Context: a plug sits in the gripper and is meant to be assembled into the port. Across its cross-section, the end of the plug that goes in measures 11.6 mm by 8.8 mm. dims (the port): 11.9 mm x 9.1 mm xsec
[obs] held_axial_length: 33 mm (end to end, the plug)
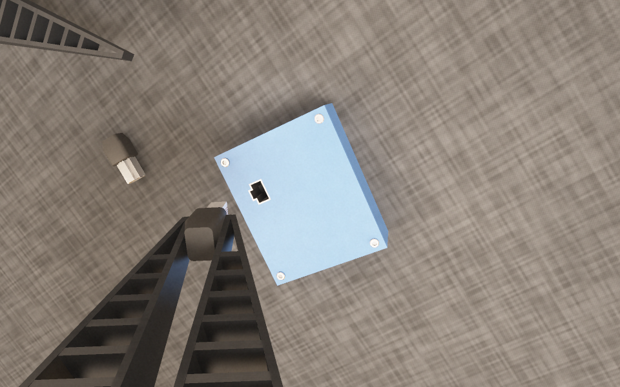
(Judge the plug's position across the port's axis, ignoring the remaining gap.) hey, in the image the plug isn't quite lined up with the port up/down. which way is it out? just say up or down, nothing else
up
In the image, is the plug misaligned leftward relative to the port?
No
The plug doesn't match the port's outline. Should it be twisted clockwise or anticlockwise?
anticlockwise
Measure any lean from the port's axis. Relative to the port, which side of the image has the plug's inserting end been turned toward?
Left
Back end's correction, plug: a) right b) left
b
